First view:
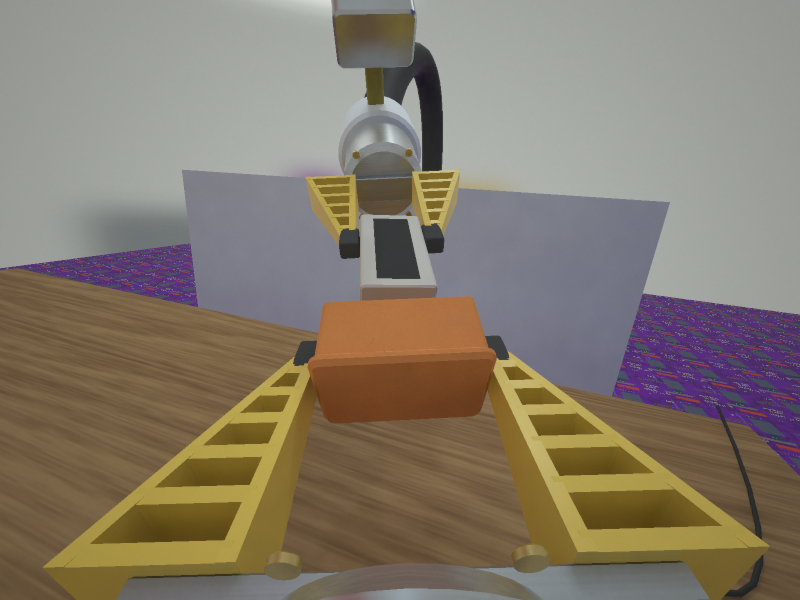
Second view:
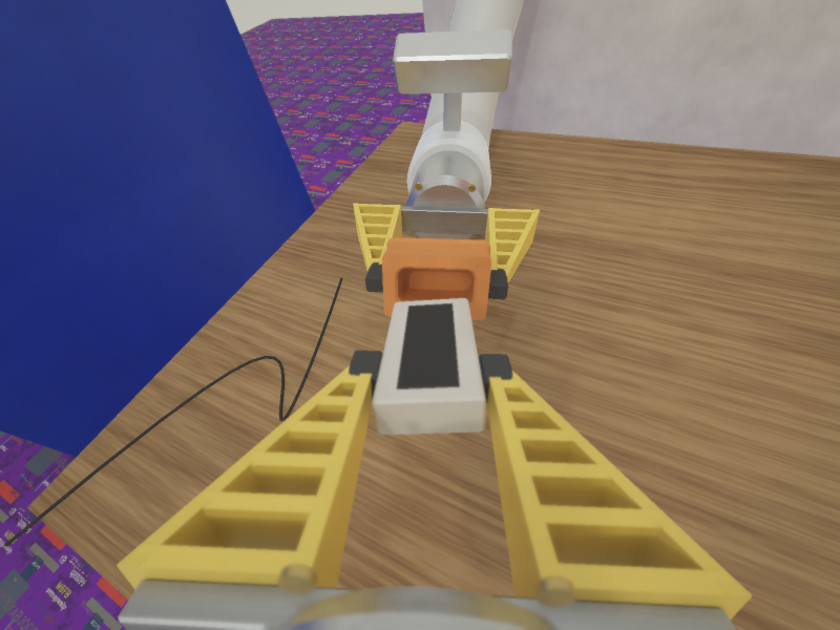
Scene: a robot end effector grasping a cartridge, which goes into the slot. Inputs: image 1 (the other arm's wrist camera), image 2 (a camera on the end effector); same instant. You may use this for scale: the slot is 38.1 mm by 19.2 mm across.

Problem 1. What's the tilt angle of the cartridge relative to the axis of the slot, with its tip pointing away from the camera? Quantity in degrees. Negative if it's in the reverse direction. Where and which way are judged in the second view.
-2
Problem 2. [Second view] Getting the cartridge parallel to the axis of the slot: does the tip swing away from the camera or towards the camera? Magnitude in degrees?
away, 2°
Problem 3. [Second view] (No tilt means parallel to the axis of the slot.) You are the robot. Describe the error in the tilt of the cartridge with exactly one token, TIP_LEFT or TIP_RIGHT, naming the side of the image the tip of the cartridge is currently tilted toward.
TIP_LEFT
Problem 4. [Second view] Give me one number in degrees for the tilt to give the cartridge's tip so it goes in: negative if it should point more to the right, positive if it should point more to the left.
-2°
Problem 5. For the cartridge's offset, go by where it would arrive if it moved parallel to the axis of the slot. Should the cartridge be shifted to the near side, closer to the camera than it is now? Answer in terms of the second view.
Yes
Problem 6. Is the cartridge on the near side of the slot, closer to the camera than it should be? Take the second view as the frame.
No
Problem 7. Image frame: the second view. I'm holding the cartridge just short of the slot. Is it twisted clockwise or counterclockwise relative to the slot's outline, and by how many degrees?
Counterclockwise, 5 degrees.
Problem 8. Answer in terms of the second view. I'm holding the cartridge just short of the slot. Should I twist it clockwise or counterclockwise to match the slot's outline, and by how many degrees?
Clockwise, 5 degrees.
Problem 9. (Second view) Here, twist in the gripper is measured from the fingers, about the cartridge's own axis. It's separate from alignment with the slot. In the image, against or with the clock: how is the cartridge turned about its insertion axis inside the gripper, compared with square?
against the clock
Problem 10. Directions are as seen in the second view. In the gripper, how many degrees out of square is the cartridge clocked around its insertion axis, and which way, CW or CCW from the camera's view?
5° CCW
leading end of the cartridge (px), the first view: [398, 298]
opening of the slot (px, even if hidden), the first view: [399, 331]
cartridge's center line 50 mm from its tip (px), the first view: [390, 238]
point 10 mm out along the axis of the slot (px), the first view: [398, 312]
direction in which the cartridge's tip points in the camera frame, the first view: [0.09, 0.66, -0.75]
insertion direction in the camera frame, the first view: [0.05, 0.69, -0.73]
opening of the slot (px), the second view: [435, 288]
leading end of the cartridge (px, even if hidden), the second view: [431, 313]
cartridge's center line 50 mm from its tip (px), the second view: [430, 386]
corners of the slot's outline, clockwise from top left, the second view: [397, 268], [475, 271], [472, 307], [397, 304]
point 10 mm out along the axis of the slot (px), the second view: [434, 296]
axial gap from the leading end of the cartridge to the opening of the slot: 22 mm
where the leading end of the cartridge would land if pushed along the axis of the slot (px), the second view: [433, 294]
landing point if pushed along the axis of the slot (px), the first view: [401, 337]
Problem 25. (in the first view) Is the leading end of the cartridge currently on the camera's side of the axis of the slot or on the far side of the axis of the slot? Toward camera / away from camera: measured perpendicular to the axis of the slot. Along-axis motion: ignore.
far side
